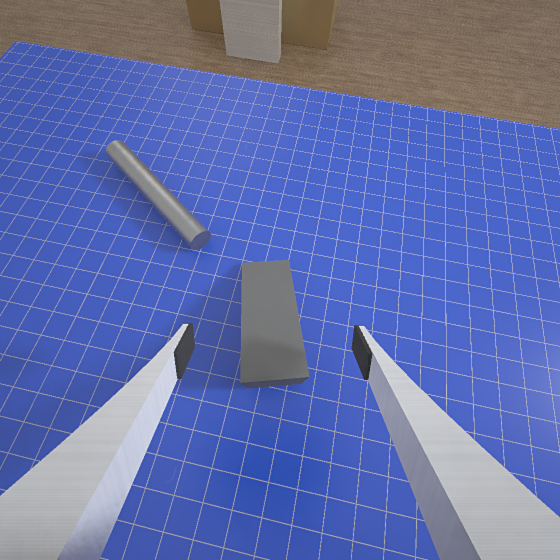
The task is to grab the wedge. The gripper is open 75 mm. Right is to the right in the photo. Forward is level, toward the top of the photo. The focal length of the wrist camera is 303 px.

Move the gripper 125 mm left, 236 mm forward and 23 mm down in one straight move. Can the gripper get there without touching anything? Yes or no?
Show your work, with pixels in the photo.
Path of the gripper's tip: [273, 335] to [127, 64]
Height above the table: 53 mm to 30 mm
Nothing is in the way.
Answer: Yes

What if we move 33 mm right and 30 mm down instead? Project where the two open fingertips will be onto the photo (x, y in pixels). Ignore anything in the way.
[265, 347] and [396, 348]

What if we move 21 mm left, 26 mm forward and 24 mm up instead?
[138, 262] and [312, 265]

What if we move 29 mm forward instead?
[200, 279] and [347, 281]

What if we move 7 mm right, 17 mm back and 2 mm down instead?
[206, 372] and [369, 373]

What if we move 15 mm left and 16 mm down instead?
[172, 342] and [316, 343]

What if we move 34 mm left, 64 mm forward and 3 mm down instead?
[147, 223] and [280, 225]

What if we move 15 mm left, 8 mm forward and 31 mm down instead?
[182, 333] and [312, 335]
